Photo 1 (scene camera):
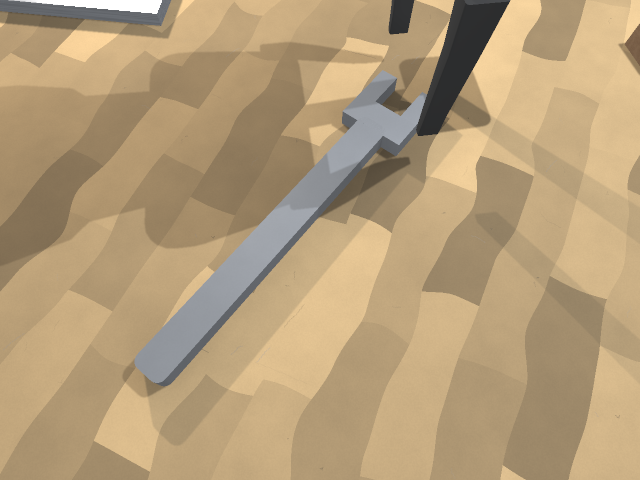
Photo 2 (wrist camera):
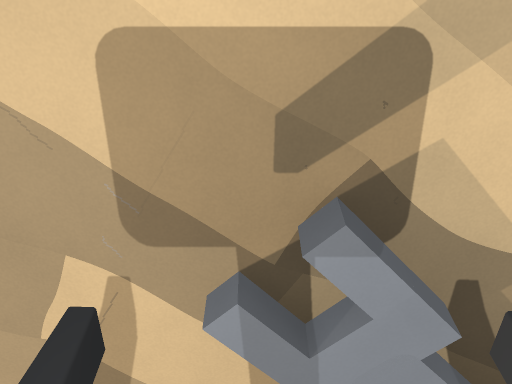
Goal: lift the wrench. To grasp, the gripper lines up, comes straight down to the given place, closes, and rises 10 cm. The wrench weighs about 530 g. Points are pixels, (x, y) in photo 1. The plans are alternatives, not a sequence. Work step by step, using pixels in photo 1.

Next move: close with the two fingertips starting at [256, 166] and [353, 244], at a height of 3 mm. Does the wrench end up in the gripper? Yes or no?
Way in: clear.
The fingers overlap it by 9 mm from their tips.
Width at the pads: 20 mm
Once gripped, the pads press on it head-on.
Weight: about 530 g
Center of mass: [309, 199], 4 mm horizontally from the middle of where it's gripped
The pads can hold that.
Answer: Yes

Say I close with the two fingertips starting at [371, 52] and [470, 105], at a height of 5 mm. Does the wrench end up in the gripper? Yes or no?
Way in: clear.
Between the pads: nothing. They close 9 mm to the side of it.
Answer: No
